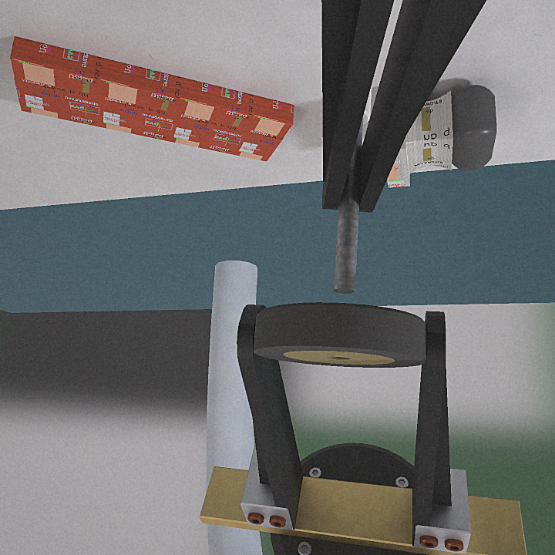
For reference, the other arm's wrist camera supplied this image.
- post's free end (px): x=344, y=291
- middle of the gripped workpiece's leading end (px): x=339, y=319
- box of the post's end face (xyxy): [333, 288, 355, 293]
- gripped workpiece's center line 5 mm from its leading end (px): x=338, y=339
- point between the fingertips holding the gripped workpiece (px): x=338, y=319
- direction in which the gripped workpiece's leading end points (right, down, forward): [0.07, -0.97, 0.24]
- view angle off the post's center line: 76 degrees
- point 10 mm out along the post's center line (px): x=342, y=329
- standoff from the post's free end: 8.2 mm
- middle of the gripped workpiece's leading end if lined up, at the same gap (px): x=342, y=322
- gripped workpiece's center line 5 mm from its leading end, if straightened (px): x=338, y=339
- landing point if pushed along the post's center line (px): x=341, y=288
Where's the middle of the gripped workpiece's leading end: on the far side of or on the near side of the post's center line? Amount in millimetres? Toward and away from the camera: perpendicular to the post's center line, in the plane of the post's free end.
near side, 2.8 mm
